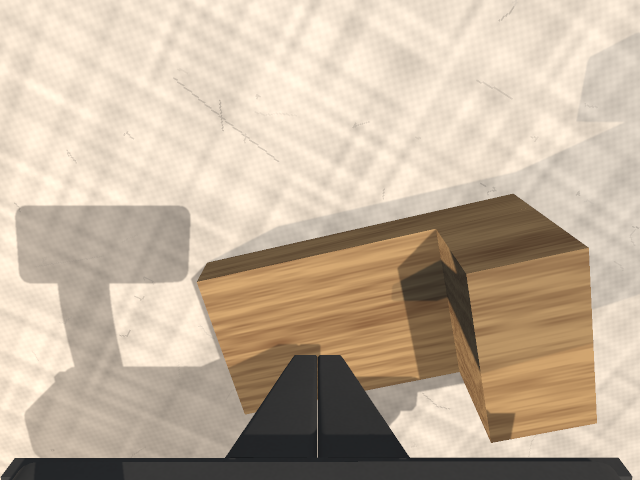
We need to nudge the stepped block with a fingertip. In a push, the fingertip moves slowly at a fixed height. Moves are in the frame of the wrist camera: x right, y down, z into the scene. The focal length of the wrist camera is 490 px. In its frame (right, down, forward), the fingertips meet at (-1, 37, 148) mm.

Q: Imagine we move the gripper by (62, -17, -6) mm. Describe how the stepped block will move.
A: It slides along with almost no turn.

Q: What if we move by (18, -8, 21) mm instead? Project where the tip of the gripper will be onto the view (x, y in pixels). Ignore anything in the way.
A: (371, 323)

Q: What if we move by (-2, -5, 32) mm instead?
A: (312, 325)
